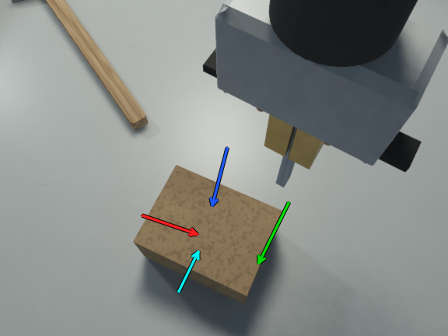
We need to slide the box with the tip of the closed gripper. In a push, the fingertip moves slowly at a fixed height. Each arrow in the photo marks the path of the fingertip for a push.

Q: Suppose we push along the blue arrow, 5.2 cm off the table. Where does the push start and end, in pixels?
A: From (227, 148) to (212, 205)

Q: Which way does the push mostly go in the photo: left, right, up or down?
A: down

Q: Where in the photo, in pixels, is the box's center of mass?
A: (210, 234)

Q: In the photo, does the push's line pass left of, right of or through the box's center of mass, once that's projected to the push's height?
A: Through it

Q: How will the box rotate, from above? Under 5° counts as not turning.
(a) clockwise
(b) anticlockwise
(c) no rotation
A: c
